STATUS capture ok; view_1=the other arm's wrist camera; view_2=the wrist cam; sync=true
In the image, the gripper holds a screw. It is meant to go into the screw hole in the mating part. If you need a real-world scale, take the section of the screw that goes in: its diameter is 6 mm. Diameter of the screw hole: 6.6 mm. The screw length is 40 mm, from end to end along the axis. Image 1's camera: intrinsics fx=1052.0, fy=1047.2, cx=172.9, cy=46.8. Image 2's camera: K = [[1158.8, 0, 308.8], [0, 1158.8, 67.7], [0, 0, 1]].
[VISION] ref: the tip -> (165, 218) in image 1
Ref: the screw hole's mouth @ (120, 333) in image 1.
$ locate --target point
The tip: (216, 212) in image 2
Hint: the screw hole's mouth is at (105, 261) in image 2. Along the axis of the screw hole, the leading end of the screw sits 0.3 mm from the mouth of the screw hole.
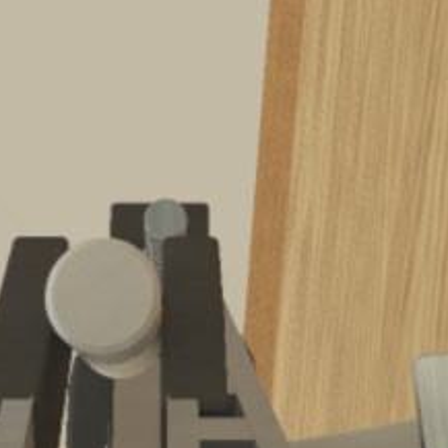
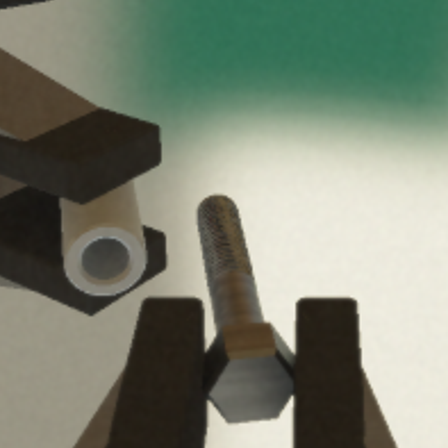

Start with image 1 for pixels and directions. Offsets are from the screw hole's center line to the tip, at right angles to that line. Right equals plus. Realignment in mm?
-5.9 mm
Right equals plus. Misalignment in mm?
5.9 mm
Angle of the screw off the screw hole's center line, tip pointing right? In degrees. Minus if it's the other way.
+1
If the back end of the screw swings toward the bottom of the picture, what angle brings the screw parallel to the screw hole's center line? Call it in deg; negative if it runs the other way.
-3
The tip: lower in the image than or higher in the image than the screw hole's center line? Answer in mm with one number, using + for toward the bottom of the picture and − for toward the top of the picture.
-15.6
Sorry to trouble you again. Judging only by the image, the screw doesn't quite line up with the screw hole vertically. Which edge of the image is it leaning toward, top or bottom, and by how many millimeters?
Top, 15.6 mm
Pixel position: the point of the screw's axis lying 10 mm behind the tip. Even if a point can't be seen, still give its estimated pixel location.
(165, 235)
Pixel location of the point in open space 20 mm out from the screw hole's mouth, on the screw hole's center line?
(127, 347)
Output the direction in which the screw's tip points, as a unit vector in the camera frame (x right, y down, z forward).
[0.01, -0.40, -0.92]
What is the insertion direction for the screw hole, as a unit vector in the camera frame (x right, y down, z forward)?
[0.00, -0.36, -0.93]
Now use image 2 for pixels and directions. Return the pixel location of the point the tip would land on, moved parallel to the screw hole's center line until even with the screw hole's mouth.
(216, 211)
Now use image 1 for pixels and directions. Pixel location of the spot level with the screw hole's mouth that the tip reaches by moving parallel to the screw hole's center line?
(165, 217)
